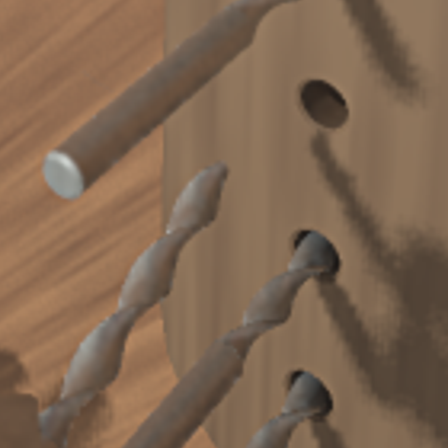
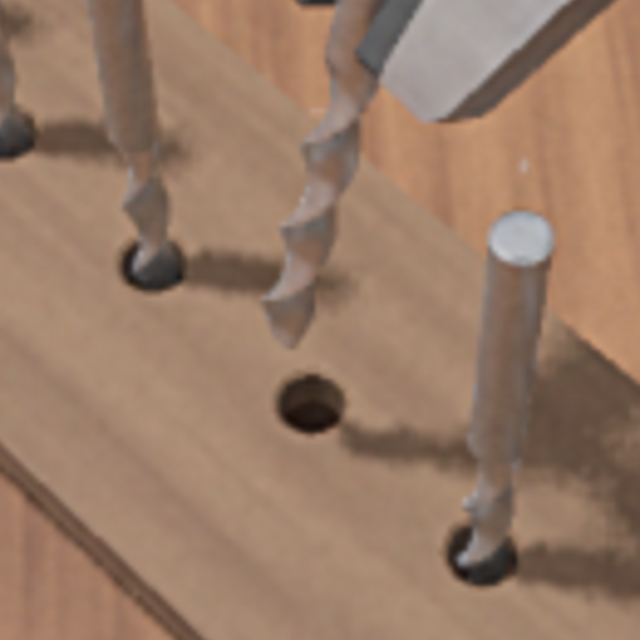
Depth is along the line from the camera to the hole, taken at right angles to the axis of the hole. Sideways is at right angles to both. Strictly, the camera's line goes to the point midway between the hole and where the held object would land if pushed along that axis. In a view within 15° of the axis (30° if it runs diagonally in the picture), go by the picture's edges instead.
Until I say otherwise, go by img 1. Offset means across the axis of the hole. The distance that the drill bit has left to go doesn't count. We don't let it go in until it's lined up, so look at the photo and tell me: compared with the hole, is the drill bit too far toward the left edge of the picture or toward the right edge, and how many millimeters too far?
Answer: Toward the left edge, 2.3 mm
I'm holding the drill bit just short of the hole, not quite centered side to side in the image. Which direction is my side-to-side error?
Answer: Leftward.
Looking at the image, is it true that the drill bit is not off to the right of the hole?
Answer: Yes
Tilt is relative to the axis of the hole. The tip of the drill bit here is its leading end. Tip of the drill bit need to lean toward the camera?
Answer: No
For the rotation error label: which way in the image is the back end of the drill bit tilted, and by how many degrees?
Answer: Right, 9°
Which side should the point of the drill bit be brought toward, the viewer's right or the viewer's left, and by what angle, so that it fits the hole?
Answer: The viewer's right, 9°
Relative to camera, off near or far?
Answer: Far
